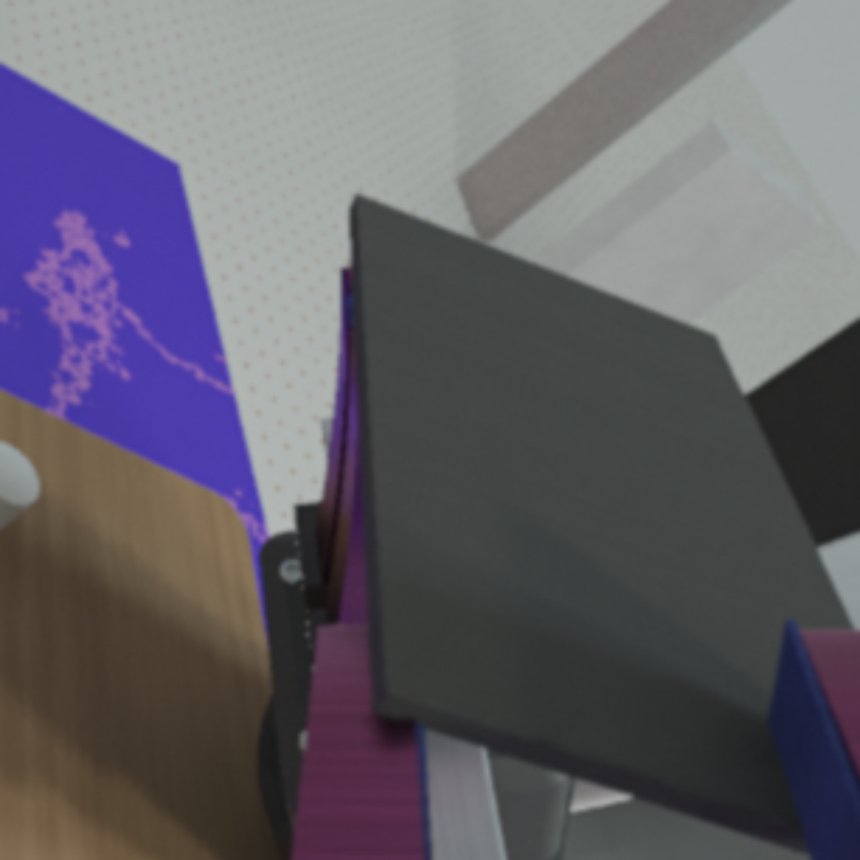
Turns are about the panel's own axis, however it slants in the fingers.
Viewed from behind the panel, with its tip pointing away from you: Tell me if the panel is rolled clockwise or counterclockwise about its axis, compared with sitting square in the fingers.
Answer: clockwise
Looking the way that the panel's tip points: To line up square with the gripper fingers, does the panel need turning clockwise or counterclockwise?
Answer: counterclockwise
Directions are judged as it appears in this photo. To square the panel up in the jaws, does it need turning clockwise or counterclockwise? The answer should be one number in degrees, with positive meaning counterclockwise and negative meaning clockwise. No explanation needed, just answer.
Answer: 23
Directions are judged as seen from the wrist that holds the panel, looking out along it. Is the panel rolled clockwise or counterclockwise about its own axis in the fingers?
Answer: clockwise
